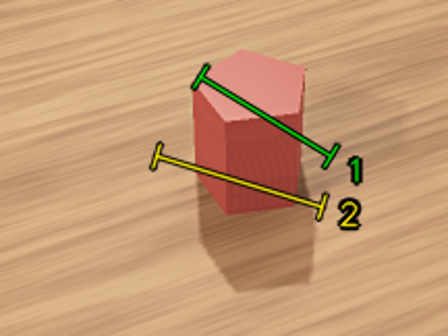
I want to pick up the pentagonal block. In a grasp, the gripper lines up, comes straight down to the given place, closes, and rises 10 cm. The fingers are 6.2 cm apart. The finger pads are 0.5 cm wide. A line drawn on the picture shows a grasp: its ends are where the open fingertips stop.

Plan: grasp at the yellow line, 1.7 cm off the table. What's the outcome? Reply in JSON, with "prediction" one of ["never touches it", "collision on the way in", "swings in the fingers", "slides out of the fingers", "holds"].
{"prediction": "slides out of the fingers"}
